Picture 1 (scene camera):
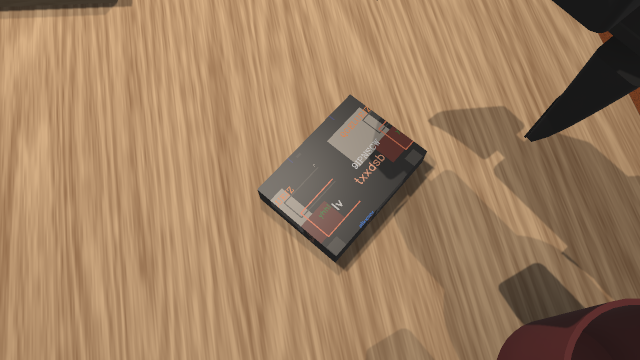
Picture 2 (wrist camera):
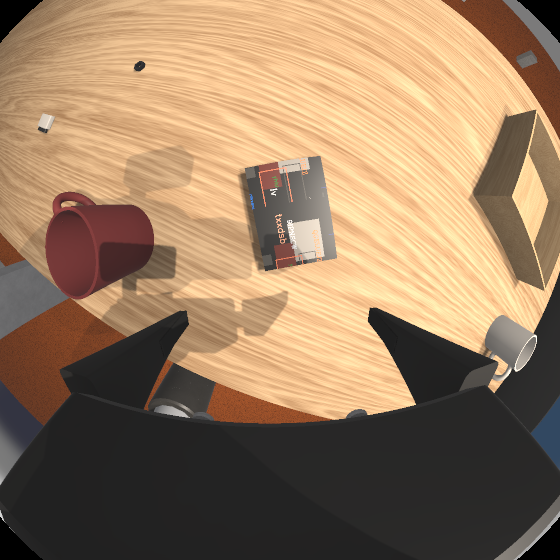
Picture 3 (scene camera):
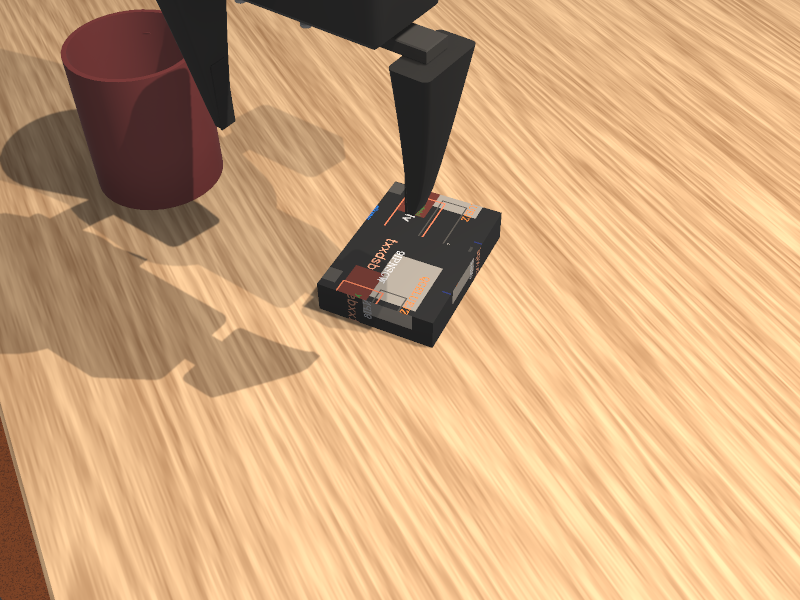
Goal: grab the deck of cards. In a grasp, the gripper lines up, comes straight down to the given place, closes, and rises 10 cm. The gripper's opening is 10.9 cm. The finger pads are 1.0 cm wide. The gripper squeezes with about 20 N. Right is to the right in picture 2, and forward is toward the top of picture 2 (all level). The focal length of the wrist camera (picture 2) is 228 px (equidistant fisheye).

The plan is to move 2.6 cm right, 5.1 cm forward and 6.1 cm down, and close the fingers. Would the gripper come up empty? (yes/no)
yes
